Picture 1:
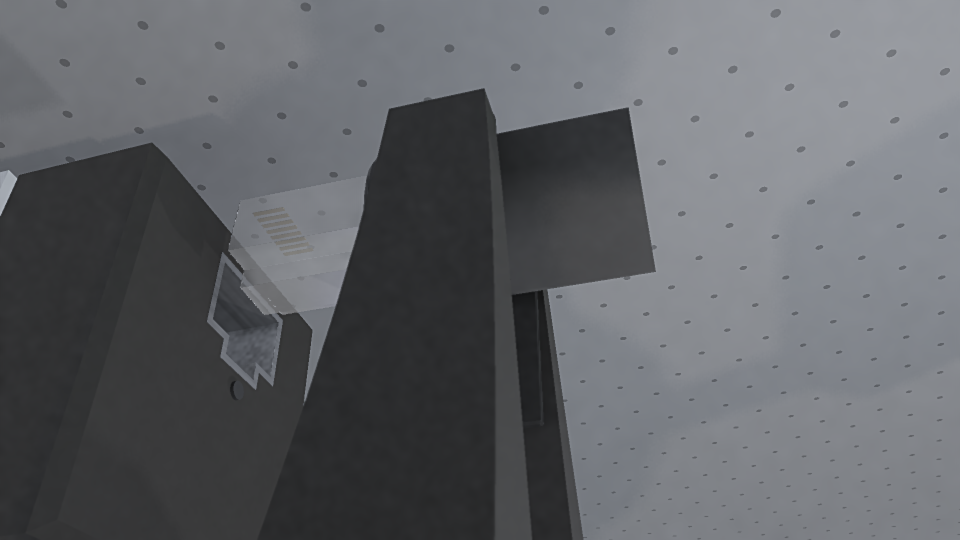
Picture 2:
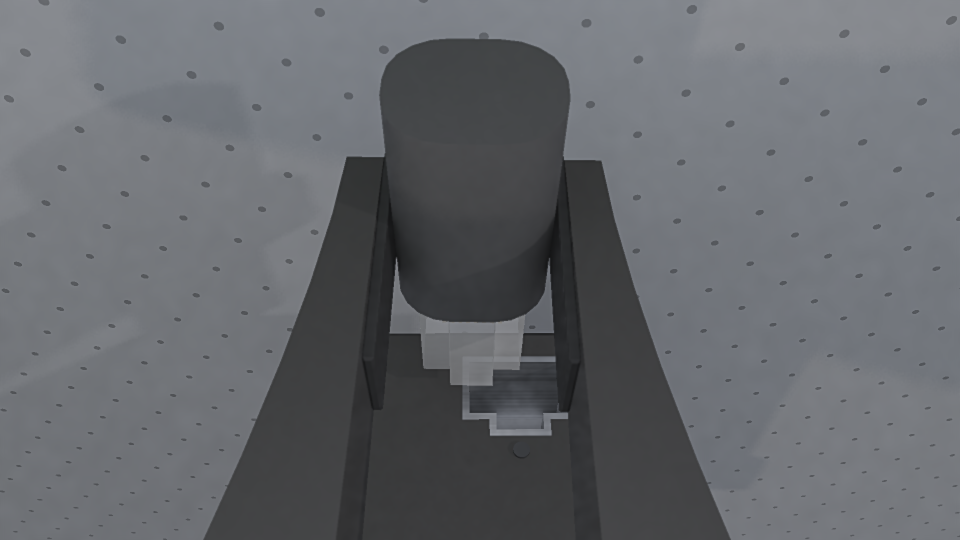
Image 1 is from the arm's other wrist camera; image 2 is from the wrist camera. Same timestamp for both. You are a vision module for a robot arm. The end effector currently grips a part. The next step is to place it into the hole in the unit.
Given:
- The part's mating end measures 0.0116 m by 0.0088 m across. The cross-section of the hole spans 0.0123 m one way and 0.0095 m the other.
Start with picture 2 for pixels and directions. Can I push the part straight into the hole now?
Not yet. Move the part 6.1 mm right and 2.9 mm to the near side. Then push it straight in.
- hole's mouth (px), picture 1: [248, 321]
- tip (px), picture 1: [259, 259]
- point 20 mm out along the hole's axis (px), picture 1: [419, 288]
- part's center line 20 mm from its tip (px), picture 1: [438, 227]
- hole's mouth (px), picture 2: [518, 387]
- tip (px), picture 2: [471, 347]
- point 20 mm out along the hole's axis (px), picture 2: [527, 289]
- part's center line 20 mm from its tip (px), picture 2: [473, 244]
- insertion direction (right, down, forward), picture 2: [-0.01, 0.63, 0.77]
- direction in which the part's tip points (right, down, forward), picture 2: [-0.02, 0.61, 0.79]
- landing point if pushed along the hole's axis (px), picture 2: [471, 364]
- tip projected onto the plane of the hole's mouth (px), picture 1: [225, 266]
